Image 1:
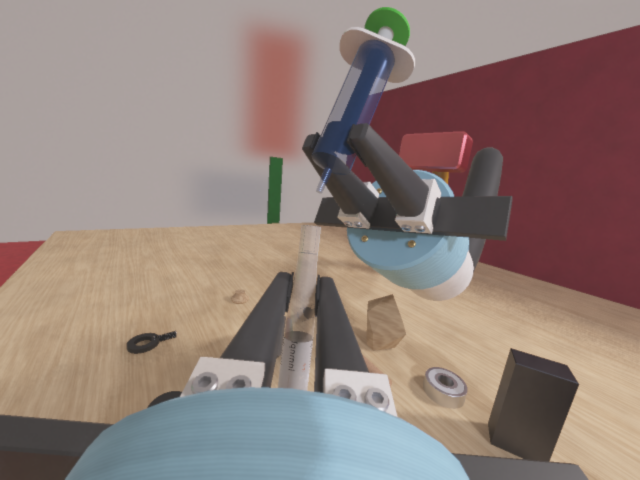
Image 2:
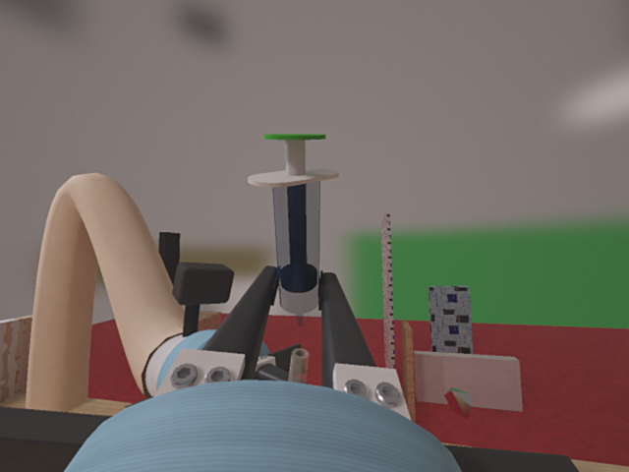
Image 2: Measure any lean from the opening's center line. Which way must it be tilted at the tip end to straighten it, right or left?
left
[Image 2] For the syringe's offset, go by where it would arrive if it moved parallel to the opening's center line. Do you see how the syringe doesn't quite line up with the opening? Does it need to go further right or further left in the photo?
It needs to go further right.
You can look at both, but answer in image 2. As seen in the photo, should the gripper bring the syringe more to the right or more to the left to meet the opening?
It should bring it more to the right.
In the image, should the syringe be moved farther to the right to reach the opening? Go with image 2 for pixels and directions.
Yes
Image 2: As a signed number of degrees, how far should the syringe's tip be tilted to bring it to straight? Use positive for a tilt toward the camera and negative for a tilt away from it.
+16°
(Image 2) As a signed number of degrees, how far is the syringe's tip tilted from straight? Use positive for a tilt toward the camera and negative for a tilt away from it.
-16°
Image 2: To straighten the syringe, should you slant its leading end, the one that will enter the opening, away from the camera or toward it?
toward
